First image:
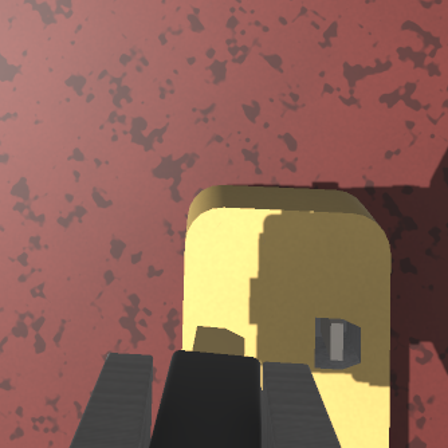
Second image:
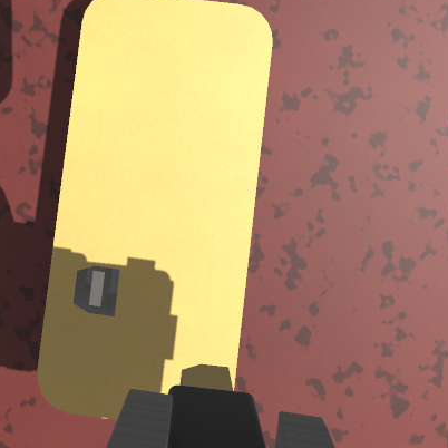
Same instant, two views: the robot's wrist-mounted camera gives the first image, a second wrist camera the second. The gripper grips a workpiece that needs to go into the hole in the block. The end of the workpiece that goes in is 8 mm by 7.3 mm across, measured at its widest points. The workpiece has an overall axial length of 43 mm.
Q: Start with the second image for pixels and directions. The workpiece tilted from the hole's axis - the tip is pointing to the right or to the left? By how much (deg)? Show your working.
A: Tip at (202, 389)
10 mm back along its center line: (206, 424)
If it were straight, that would be at (200, 424)
The difference has a component of 5.2 px to the right
At about 7.12 px/mm, that's 5.2 / 7.12 = 0.7 mm
Its tail end leans asin(0.7 / 10) = 4° that way, so its tip points to the left
Answer: Left, 4°

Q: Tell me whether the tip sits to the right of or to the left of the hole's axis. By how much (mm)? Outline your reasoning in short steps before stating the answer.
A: Tip at (202, 389), hole at (96, 290)
Gap along the axis ≈ 18.8 mm
Pushed straight in, it lands at (205, 340)
Its miss has a component of 118.2 px to the right
Scale that way ≈ 5.38 px/mm
Offset = 118.2 / 5.38 = 22.0 mm
Answer: Right, 22.0 mm

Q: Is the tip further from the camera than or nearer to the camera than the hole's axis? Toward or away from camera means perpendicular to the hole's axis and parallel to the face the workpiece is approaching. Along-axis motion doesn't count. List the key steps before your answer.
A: The second image: tip at (202, 389), hole at (96, 290)
The first image: tip at (220, 354), hole at (337, 344)
Let g be the gap along the axis, d the offset away from the second image's camera, and s the offset to the right in the second image
s ≈ 22.0 mm
In the second image it looks 4.7 mm out along the axis: 0.36 g + 0.91 d - 0.21 s = 4.7
In the first image it looks -4.1 mm out along the axis: 0.45 g - 0.76 d - 0.47 s = -4.1
Solving: g = 18.7 mm, d = 2.9 mm
Answer: Further

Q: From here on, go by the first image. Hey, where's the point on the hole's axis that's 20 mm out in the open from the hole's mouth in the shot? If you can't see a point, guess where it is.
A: (363, 409)

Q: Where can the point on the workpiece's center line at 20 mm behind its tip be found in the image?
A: (211, 434)

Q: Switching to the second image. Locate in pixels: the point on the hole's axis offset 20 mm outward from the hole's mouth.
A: (72, 333)

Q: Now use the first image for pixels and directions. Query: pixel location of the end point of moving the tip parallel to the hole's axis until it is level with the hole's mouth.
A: (218, 301)
